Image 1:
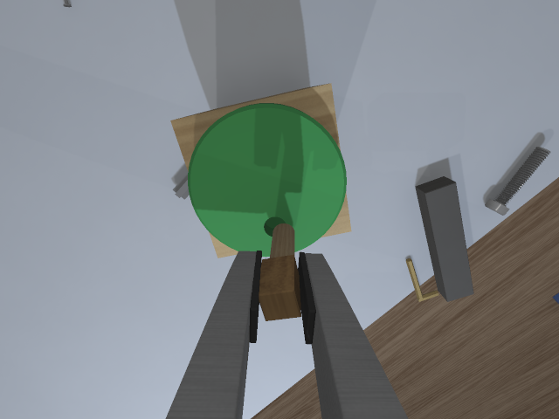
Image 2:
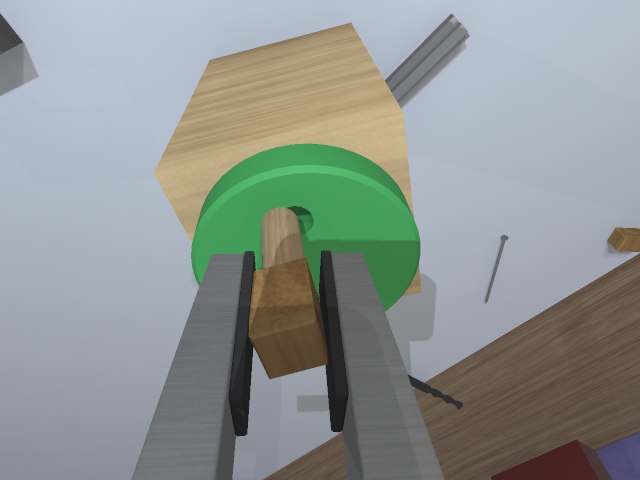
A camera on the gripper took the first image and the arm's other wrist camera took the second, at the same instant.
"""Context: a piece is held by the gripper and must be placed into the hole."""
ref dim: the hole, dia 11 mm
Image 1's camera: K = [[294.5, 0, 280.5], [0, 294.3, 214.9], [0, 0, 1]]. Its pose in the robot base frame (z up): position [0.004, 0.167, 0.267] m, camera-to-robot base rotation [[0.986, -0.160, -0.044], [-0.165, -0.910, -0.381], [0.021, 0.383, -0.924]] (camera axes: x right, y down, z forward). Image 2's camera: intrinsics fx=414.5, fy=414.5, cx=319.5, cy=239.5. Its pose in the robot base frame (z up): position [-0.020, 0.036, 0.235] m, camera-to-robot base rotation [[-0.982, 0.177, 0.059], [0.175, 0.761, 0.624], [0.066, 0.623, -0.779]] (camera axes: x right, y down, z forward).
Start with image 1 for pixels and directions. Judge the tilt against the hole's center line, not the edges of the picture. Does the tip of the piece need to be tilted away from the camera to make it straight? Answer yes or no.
yes
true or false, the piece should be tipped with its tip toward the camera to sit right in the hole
false
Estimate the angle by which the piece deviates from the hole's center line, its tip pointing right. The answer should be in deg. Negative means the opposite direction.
+4
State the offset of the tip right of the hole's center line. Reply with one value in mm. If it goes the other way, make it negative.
+4.2
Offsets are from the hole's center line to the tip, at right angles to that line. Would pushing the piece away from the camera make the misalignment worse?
Yes
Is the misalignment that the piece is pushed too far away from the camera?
Yes
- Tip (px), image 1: (283, 233)
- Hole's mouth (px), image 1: (275, 227)
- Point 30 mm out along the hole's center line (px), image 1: (275, 258)
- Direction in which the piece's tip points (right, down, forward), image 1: [0.04, -0.47, 0.88]
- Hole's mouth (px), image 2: (295, 221)
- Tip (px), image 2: (280, 223)
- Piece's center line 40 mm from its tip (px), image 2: (289, 322)
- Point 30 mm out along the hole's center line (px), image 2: (297, 295)
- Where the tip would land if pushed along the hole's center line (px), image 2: (280, 217)
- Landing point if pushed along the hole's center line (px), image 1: (283, 230)
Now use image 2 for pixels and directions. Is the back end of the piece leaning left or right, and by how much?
Right, 3°
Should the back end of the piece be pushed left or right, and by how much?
Left, 3°
